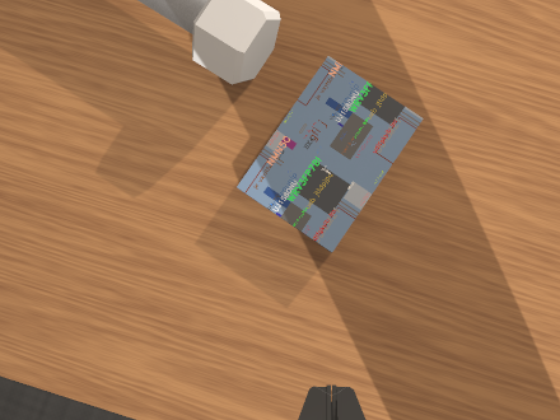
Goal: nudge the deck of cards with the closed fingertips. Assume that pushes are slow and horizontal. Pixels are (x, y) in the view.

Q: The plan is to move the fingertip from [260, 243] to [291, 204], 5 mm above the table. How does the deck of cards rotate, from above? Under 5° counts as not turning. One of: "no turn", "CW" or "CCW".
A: no turn

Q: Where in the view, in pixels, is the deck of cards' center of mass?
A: [330, 156]

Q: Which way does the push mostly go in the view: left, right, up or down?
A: up
